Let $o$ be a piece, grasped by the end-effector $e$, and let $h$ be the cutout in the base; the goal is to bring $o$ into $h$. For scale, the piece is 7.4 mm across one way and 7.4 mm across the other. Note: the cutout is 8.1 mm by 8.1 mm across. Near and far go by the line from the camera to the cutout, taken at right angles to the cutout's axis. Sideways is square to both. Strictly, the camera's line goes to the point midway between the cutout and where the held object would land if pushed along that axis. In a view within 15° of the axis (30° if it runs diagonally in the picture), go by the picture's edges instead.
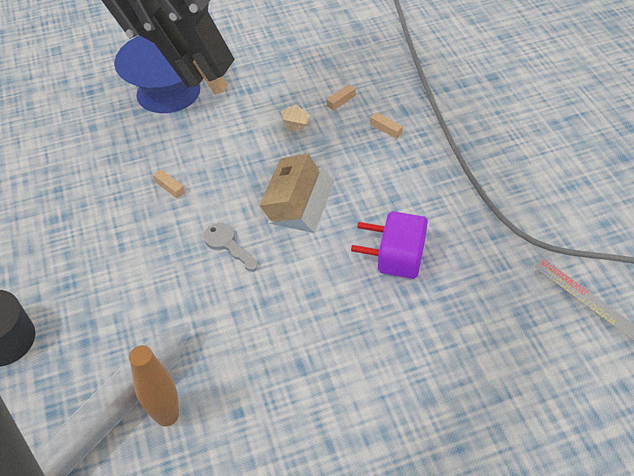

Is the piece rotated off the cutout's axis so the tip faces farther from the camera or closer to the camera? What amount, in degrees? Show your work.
Tip at (221, 90)
10 mm back along its center line: (213, 76)
If it were straight, that would be at (212, 77)
The difference has a component of 0.6 px farther from the camera
At about 0.69 px/mm, that's 0.6 / 0.69 = 0.9 mm
Its rear end leans asin(0.9 / 10) = 5° that way, so its tip points closer to the camera
Answer: Closer, 5 degrees
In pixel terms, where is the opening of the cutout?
(285, 170)
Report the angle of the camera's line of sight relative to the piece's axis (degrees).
70 degrees
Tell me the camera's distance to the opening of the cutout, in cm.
49.5 cm
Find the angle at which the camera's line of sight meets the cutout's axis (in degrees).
57 degrees
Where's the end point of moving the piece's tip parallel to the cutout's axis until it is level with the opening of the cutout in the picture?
(279, 174)
